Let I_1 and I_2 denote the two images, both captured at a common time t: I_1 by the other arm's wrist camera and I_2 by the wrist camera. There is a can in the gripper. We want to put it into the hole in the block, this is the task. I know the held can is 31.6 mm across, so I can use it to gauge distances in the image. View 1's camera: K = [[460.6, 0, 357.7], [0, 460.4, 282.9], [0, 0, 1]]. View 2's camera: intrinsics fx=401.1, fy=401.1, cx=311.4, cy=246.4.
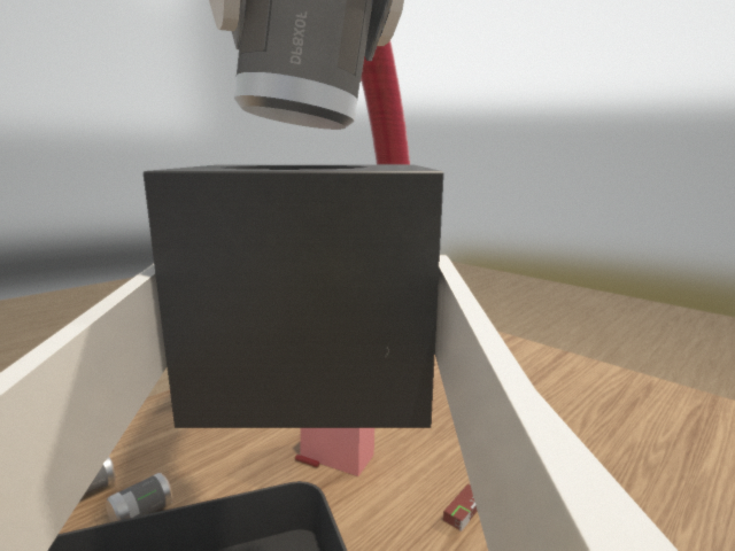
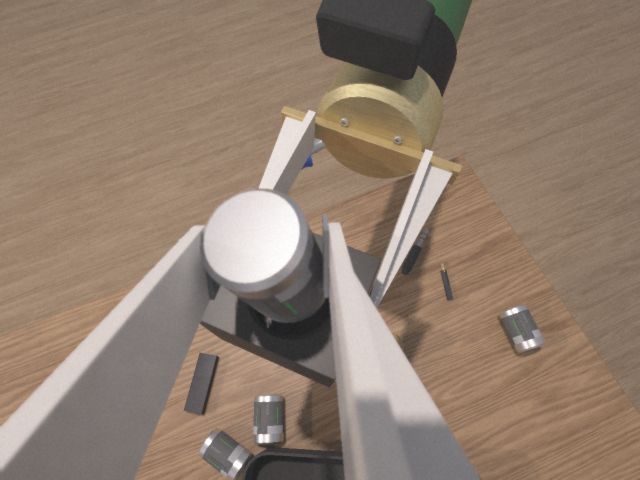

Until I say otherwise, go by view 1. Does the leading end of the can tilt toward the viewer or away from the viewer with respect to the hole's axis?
Toward

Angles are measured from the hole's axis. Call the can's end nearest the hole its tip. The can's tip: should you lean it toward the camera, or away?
away

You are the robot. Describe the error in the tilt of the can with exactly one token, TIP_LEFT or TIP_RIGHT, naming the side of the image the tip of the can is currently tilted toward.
TIP_LEFT

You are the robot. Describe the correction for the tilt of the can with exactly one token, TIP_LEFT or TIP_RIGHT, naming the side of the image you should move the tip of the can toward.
TIP_RIGHT

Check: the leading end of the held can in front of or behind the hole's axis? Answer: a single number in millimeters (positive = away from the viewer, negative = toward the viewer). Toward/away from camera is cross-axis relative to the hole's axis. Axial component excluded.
0

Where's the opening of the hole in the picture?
(295, 167)

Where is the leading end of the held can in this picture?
(294, 118)

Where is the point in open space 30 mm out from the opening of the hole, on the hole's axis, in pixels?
(291, 45)

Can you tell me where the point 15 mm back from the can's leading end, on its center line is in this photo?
(302, 58)

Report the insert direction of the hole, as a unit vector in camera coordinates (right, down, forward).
[0.00, 0.96, 0.27]

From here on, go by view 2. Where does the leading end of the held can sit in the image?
(290, 282)

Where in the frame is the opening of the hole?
(293, 291)

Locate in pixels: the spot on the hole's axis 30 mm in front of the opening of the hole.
(288, 268)

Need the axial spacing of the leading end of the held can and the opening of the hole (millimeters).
12

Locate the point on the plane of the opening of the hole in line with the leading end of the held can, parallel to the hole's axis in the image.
(292, 291)

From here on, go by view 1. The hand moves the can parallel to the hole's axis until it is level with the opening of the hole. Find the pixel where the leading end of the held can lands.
(296, 167)
